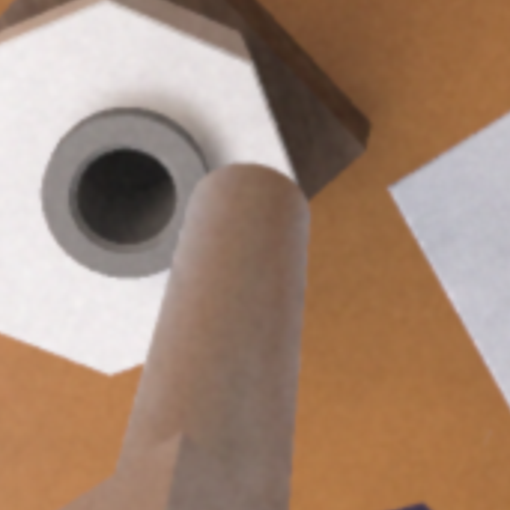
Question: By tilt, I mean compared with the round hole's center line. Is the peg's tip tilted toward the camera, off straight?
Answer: Yes.

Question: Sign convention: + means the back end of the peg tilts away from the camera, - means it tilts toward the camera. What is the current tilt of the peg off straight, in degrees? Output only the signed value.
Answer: +14

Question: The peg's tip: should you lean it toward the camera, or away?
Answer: away

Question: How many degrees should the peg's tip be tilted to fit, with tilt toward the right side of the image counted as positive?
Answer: -8°

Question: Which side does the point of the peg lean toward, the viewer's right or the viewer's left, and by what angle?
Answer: The viewer's right, 8°

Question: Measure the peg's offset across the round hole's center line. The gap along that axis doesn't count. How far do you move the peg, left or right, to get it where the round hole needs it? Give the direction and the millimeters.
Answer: 18.9 mm left

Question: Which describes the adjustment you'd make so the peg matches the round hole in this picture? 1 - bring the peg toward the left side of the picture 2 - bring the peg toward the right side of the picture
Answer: 1

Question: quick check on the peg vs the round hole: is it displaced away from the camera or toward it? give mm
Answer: toward the camera, 7.0 mm
